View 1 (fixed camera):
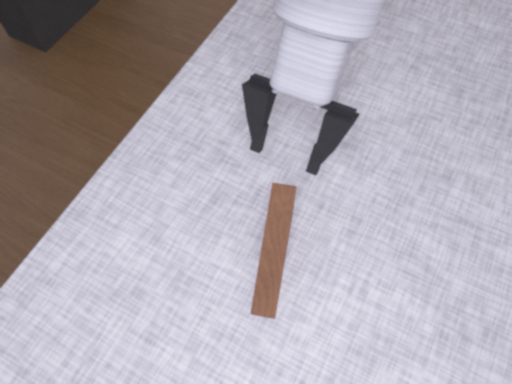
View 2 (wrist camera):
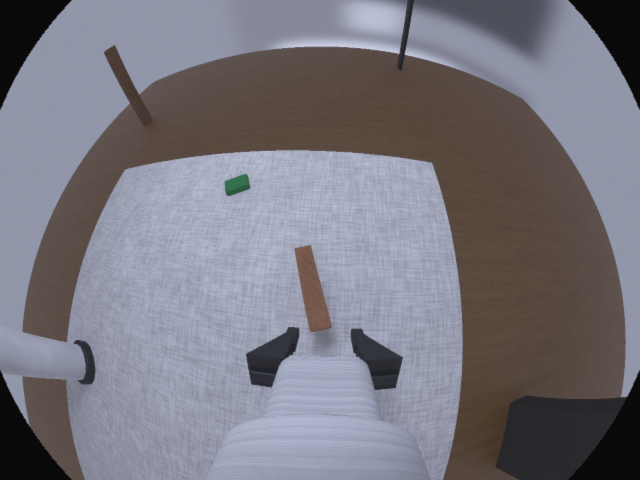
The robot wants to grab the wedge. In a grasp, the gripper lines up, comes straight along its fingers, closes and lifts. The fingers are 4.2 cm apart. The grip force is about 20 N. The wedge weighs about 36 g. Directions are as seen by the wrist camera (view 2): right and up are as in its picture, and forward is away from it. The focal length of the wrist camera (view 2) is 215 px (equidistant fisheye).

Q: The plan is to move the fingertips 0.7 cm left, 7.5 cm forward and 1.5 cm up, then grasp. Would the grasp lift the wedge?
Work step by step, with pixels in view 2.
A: Open fingertips: (298, 292) and (335, 293)
Their height above the table: 1.5 cm
Way in: clear.
The fingers overlap it by 2.7 cm from their tips.
Width at the pads: 2.6 cm
Once gripped, the pads press on it about 10° from head-on.
Weight: about 36 g
Center of mass: (313, 297)
The pads can hold that.
Answer: Yes

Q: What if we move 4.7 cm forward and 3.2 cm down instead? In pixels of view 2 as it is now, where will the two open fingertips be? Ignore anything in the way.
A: (304, 340) and (343, 341)

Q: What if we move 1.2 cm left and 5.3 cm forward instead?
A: (293, 311) and (332, 312)

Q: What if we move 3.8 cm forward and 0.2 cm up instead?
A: (302, 315) and (345, 315)

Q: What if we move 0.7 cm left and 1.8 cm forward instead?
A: (294, 323) and (340, 325)

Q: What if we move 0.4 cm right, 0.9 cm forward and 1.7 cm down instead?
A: (305, 345) and (352, 346)

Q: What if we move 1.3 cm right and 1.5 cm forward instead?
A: (316, 325) and (363, 325)

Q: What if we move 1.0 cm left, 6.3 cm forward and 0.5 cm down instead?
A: (296, 312) and (333, 314)
